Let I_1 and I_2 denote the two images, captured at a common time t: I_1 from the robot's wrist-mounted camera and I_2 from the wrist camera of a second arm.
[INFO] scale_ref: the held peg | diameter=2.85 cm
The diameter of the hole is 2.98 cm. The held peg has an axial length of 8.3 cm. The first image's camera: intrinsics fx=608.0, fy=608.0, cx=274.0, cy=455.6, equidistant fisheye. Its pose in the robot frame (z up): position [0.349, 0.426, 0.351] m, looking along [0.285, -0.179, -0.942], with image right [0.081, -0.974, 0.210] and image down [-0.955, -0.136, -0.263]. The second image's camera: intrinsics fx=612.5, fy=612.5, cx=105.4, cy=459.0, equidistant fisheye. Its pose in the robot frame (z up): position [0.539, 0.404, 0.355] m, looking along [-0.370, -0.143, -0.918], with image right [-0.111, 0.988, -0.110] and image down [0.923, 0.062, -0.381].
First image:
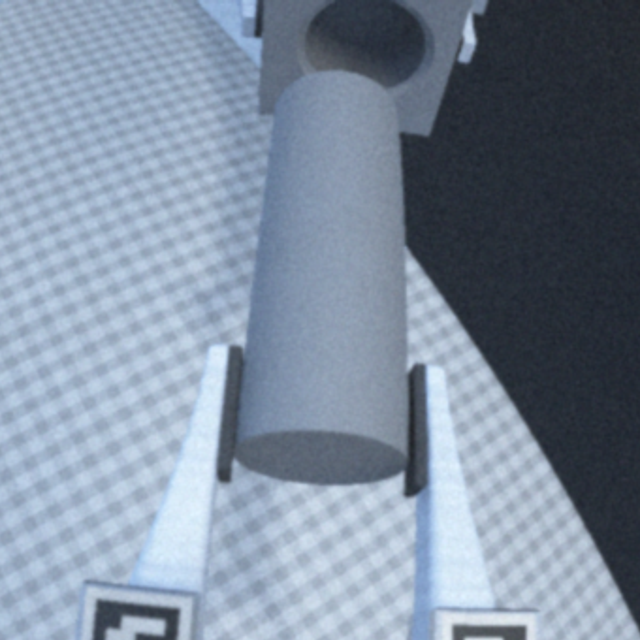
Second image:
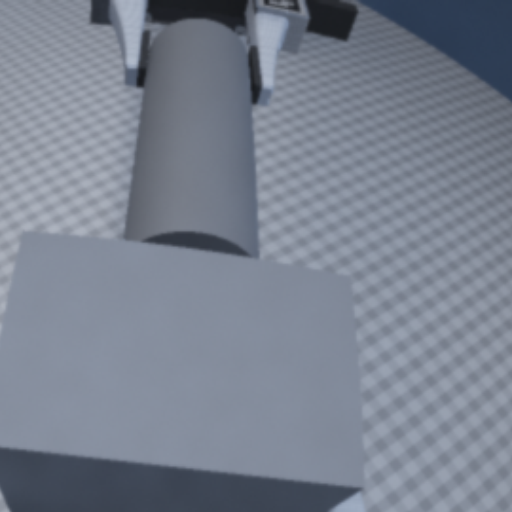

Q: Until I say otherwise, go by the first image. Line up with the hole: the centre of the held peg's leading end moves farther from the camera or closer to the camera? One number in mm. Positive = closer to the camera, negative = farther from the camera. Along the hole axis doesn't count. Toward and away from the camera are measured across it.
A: 7.5
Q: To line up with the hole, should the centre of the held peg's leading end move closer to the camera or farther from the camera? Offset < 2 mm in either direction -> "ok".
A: Closer
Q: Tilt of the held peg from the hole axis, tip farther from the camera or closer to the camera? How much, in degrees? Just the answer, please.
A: Closer, 2°
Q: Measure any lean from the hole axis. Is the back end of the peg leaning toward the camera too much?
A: No
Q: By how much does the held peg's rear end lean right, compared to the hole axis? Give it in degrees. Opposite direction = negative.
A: -1
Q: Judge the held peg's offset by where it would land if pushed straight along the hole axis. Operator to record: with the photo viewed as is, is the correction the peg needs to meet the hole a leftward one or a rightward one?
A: Rightward
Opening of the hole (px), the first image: (365,50)
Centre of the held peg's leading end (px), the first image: (336,118)
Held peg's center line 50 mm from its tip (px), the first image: (329,292)
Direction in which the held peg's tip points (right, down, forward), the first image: [0.08, -0.95, 0.31]
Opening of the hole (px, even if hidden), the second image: (158,335)
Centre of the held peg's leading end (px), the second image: (189,278)
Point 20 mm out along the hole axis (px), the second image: (165,245)
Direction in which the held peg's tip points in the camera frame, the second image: [-0.11, 0.93, -0.34]
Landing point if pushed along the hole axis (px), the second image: (185,362)
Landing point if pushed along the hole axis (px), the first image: (336,74)
